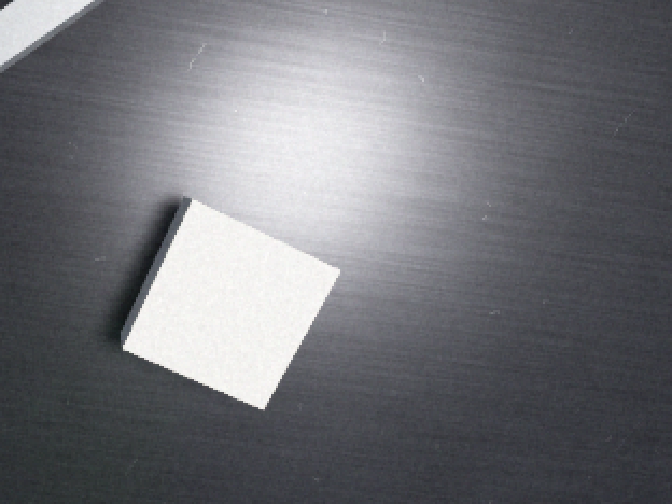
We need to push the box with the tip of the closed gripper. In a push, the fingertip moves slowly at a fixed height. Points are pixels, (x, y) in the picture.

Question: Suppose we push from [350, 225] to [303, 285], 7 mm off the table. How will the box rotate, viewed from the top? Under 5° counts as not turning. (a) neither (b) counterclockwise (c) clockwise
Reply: c
